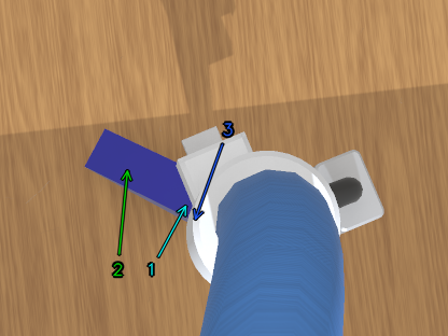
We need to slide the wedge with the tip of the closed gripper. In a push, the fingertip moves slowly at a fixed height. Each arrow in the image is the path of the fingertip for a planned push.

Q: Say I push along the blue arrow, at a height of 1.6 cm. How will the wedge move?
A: It slides, and turns clockwise by about 35° (seen from above).
